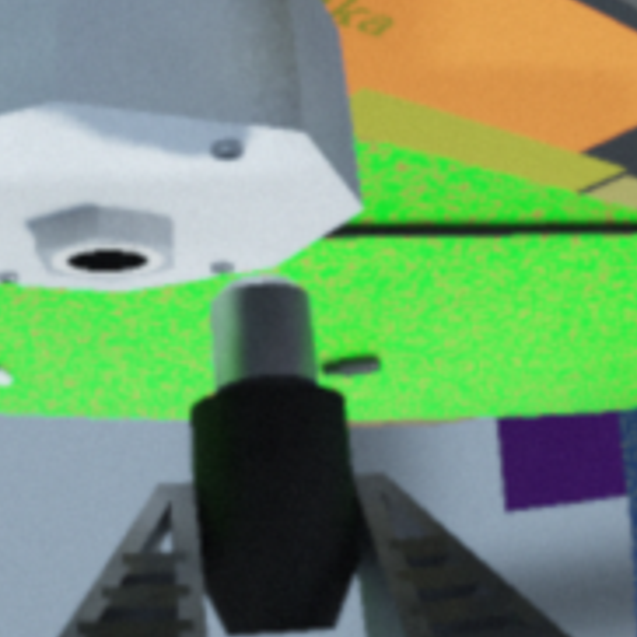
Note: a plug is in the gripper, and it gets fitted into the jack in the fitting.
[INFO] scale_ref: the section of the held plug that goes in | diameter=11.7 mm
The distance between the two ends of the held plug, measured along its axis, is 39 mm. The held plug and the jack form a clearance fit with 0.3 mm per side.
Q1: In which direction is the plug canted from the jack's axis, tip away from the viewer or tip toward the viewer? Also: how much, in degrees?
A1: away, 8 deg
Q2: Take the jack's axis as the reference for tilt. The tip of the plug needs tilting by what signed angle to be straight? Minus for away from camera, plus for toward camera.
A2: +8°
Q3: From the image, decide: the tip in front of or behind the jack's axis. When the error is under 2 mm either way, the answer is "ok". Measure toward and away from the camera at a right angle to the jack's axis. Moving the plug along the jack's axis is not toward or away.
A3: in front
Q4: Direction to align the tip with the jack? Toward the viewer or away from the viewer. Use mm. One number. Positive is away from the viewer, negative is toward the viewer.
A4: 25
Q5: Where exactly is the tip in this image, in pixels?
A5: (259, 288)
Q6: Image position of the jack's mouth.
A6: (107, 261)
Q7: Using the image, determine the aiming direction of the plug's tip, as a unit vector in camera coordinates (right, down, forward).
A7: [-0.02, -0.87, 0.49]
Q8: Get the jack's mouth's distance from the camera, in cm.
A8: 13.4 cm
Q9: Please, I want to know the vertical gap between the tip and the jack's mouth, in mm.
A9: 12 mm
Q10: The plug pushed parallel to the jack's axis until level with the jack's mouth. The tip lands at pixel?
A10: (252, 193)
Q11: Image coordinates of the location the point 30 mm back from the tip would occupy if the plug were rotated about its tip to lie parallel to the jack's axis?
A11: (274, 551)
